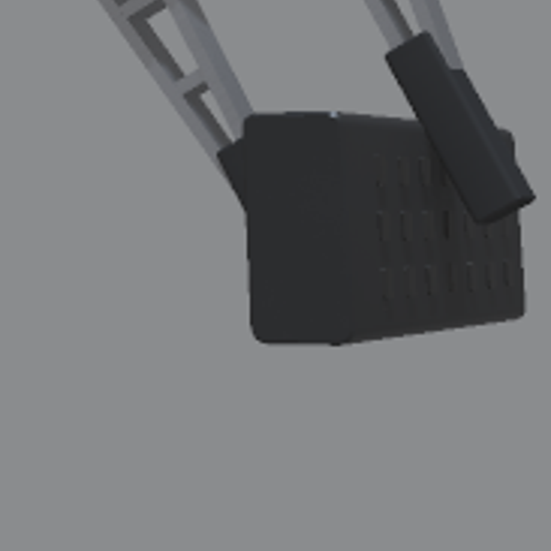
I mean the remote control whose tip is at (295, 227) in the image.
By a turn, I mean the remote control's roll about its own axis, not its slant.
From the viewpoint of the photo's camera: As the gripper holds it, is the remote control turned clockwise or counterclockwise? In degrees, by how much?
Clockwise, 26°
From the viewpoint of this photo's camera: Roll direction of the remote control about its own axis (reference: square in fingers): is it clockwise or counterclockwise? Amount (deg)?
Clockwise, 26°
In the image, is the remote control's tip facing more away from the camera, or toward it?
Toward
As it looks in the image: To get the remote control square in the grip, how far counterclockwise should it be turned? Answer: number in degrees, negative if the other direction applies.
26
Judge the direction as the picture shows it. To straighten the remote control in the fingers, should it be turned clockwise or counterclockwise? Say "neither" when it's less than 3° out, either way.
Counterclockwise
